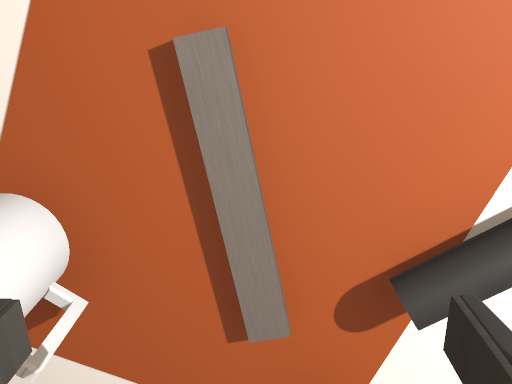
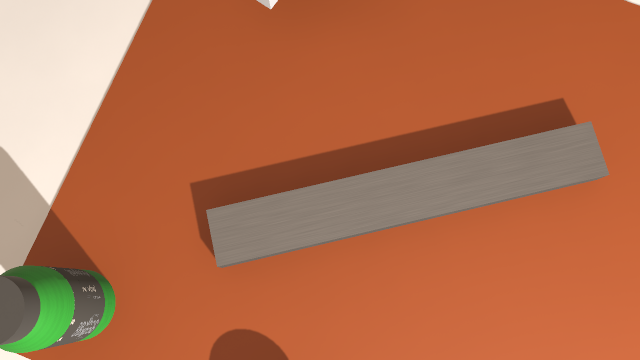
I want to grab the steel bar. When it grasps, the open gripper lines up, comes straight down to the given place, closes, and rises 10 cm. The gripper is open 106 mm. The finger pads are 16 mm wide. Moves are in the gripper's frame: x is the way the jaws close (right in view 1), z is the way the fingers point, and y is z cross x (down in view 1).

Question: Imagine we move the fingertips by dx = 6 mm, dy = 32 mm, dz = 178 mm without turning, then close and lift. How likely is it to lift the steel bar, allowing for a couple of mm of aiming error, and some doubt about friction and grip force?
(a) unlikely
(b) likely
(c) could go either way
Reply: b

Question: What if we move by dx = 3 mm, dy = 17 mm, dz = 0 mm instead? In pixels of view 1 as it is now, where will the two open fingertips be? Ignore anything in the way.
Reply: (49, 377) and (448, 376)
